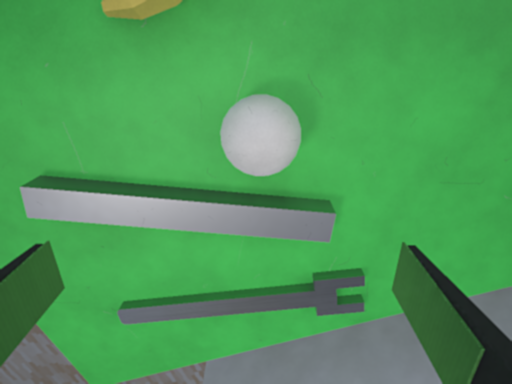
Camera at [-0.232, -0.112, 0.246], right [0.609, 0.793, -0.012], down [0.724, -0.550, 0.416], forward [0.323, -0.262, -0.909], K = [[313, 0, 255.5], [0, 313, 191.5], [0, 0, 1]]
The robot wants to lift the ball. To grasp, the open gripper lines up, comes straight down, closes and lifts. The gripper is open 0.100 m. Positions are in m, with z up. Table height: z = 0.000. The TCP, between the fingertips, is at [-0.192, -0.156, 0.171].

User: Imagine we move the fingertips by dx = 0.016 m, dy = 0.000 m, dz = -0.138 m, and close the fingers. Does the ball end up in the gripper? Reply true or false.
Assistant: true
